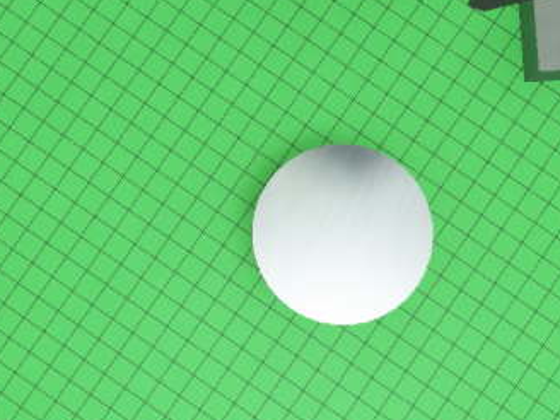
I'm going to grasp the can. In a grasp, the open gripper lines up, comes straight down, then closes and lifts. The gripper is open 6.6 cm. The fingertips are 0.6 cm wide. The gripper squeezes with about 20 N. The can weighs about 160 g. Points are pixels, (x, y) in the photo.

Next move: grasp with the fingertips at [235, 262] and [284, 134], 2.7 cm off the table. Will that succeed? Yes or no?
No
